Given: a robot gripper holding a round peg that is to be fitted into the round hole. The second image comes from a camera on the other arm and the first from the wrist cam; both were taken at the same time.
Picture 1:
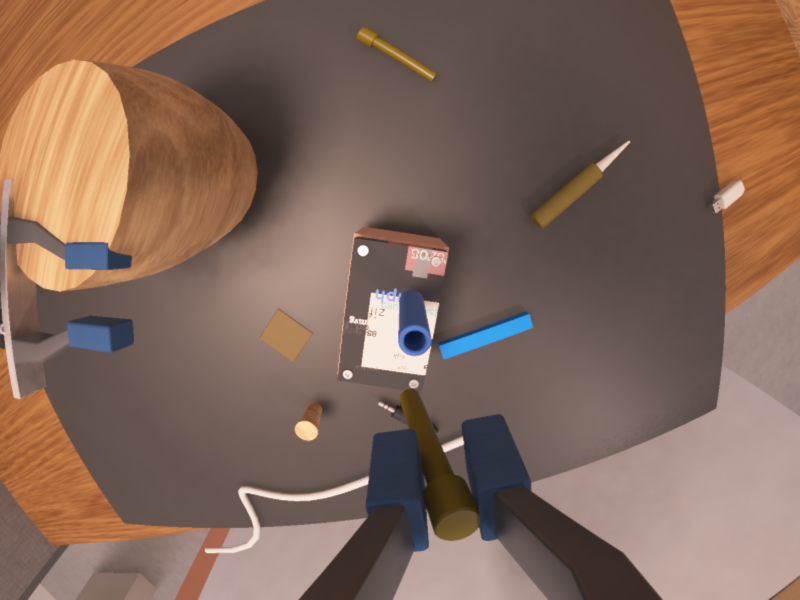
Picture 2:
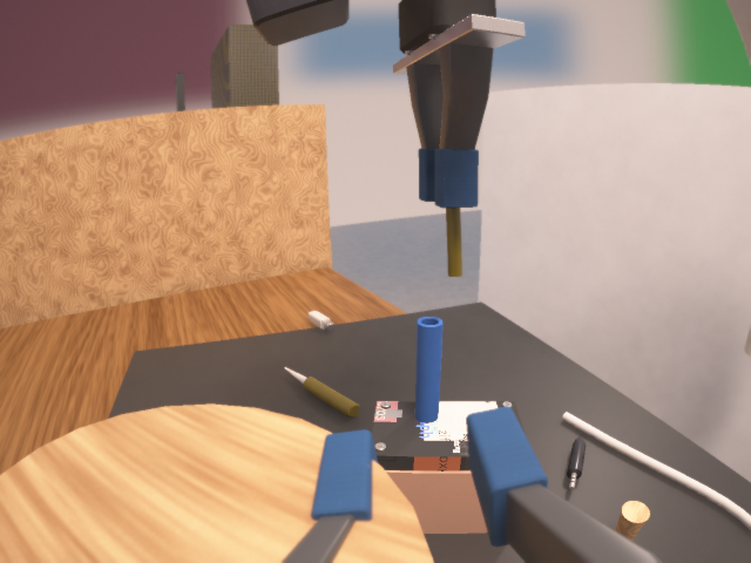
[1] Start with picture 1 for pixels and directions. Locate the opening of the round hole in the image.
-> [414, 341]

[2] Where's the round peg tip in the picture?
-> [409, 397]

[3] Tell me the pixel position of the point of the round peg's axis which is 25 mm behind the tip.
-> [425, 439]

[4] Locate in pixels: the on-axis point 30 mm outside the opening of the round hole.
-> [418, 376]

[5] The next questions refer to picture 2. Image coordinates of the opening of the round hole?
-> [429, 321]

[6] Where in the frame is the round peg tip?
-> [455, 275]

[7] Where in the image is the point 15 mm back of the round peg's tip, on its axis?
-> [454, 243]

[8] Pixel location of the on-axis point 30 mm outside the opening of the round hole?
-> [430, 261]

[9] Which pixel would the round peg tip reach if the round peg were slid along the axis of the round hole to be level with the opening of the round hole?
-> [453, 321]

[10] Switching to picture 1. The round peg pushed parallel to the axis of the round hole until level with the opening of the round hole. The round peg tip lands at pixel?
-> [408, 368]

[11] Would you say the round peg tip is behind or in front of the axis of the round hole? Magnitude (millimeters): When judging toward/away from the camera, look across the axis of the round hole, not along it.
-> 11 mm behind

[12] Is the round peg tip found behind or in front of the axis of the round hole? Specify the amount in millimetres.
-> 11 mm behind

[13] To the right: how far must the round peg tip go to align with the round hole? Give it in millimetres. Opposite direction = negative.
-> 3

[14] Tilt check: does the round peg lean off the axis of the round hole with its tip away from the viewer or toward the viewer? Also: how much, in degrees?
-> 1° away

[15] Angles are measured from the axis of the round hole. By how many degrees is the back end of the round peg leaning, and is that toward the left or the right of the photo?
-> 9°, toward the right.

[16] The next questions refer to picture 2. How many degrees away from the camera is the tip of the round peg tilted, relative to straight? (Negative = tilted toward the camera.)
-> -8°

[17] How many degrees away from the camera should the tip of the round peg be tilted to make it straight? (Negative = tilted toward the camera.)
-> 8°
